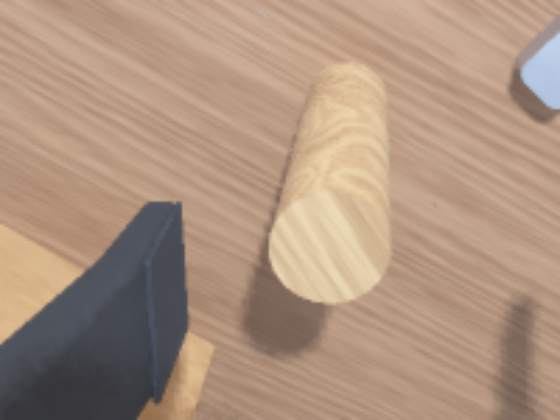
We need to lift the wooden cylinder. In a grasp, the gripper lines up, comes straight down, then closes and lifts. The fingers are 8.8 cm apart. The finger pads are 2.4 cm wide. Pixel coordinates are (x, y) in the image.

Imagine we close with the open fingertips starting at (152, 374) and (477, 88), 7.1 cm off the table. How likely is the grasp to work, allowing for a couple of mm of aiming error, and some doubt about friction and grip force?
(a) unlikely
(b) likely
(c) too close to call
b
